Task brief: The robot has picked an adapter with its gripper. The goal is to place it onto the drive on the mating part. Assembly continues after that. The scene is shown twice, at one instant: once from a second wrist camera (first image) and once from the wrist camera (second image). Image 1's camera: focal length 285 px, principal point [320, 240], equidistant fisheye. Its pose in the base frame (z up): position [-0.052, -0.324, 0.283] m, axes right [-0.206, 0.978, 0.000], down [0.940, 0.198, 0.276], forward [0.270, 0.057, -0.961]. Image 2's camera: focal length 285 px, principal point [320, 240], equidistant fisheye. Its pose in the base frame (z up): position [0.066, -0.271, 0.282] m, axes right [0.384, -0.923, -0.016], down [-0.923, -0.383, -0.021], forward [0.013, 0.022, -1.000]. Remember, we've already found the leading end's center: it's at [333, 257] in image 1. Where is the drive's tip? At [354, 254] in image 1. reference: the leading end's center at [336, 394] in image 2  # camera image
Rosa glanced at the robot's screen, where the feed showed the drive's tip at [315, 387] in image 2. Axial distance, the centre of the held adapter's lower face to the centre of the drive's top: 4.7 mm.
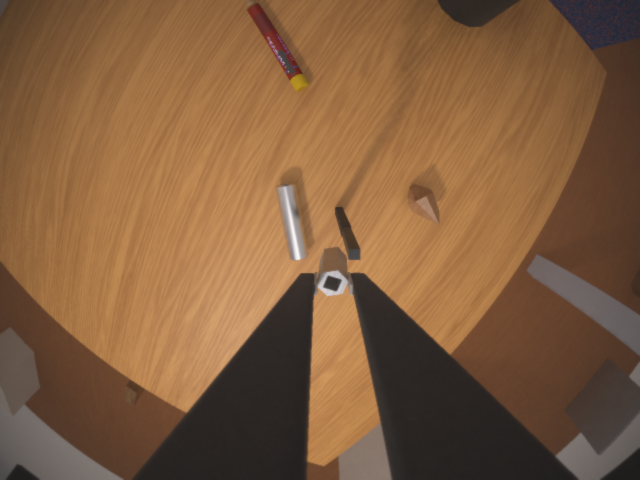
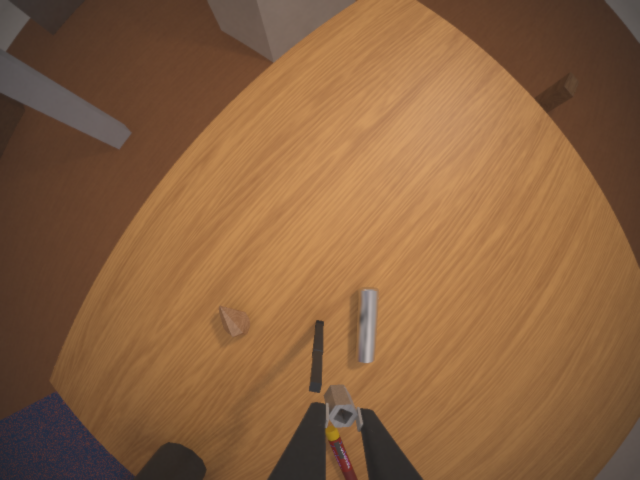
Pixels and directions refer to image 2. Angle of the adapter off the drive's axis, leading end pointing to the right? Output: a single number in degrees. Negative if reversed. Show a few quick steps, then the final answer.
Leading end at [336, 394]
20 mm back along its center line: [341, 411]
If it were straight, that would be at [338, 414]
The difference has a component of 3.3 px to the right
At about 2.14 px/mm, that's 3.3 / 2.14 = 1.5 mm
Its rear end leans asin(1.5 / 20) = 4° that way, so its leading end points to the left
Answer: -4
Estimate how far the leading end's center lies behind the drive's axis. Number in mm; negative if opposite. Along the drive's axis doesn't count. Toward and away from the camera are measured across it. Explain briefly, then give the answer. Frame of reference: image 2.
Image 2: leading end at [336, 394], drive at [315, 387]
Image 1: leading end at [333, 257], drive at [354, 254]
Let g be the gap along the axis, d the offset away from image 2's camera, and s the offset to the right in image 2
s ≈ 11.5 mm
In image 2 it looks 3.4 mm out along the axis: 0.48 g + 0.88 d - 0.07 s = 3.4
In image 1 it looks -2.1 mm out along the axis: 0.35 g - 0.93 d - 0.15 s = -2.1
Solving: g = 4.7 mm, d = 2.2 mm
Answer: 2.2
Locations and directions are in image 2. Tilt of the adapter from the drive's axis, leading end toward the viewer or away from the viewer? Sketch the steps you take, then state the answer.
If it were straight, the adapter would be seen about 30° from end-on
It's seen about 25° from end-on
Its rear end leans 30 - 25 = 5° toward the viewer, so its leading end points away from the viewer
Answer: Away
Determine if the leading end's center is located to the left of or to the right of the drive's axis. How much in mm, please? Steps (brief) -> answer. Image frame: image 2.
Leading end at [336, 394], drive at [315, 387]
Gap along the axis ≈ 4.7 mm
Pushed straight on, it lands at [336, 390]
Its miss has a component of 21.0 px to the right
Scale that way ≈ 1.84 px/mm
Offset = 21.0 / 1.84 = 11.4 mm
Answer: 11.4 mm right
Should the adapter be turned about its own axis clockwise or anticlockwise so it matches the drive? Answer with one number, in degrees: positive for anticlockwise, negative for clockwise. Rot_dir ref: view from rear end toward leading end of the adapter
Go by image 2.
19
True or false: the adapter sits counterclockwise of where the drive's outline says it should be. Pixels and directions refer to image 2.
False.
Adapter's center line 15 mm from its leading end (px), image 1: [332, 272]
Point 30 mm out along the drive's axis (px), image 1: [362, 276]
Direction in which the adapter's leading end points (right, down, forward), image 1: [0.06, -0.38, 0.92]
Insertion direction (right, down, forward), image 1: [0.00, -0.28, 0.96]
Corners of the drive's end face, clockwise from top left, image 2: [310, 381], [322, 383], [319, 393], [308, 391]
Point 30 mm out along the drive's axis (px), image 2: [313, 417]
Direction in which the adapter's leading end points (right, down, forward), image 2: [-0.06, 0.12, 0.99]
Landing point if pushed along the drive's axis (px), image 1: [332, 254]
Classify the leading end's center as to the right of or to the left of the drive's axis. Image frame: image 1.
Left
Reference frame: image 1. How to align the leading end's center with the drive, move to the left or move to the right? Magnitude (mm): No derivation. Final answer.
11.3 mm right
